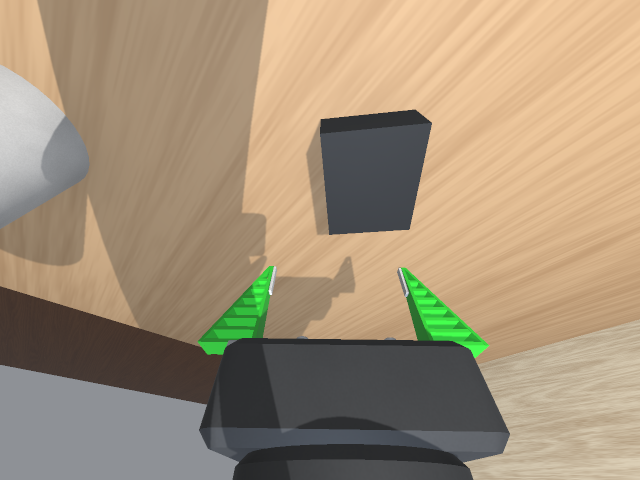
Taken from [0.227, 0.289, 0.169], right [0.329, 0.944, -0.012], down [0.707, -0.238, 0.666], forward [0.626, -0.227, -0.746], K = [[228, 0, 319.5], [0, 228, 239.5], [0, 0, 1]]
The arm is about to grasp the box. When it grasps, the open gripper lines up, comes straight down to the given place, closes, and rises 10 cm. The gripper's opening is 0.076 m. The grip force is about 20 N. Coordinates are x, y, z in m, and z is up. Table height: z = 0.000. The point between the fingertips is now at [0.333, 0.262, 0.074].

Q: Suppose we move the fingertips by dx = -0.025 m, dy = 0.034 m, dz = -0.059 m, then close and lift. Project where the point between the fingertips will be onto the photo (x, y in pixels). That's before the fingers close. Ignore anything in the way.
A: [368, 175]

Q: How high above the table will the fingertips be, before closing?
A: 0.015 m

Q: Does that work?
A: Yes.
